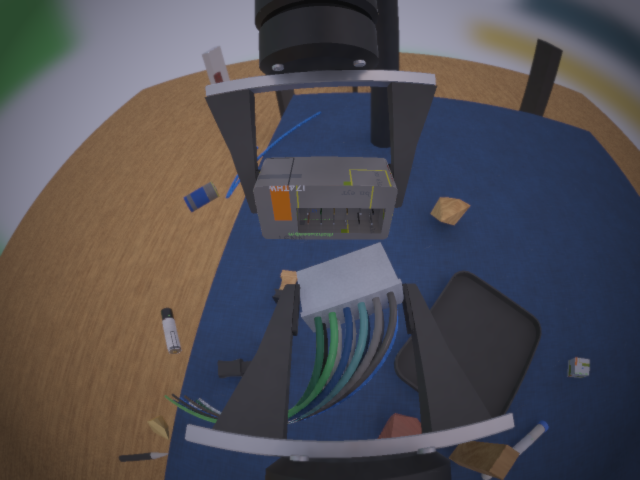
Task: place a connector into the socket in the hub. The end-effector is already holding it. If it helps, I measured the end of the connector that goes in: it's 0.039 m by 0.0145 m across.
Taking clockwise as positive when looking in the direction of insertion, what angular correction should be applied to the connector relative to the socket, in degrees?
17°
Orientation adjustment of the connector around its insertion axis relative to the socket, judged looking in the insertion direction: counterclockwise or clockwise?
clockwise
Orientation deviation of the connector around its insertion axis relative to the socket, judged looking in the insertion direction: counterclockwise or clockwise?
counterclockwise
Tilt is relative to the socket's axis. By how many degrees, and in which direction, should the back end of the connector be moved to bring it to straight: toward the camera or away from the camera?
2°, away from the camera
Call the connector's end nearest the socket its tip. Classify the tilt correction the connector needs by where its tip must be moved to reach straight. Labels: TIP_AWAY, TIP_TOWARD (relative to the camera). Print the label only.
TIP_TOWARD
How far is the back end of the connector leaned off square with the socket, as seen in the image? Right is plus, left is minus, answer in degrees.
11°
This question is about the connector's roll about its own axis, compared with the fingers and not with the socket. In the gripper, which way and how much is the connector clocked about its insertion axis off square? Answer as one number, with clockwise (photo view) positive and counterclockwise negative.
-17°
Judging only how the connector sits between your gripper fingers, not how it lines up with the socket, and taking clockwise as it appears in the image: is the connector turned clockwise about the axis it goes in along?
No
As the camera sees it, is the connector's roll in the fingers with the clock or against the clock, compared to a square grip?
against the clock
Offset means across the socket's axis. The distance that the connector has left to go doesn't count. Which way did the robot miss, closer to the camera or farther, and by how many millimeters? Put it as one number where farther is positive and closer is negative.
+13.8 mm
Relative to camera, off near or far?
Far
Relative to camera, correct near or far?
Near
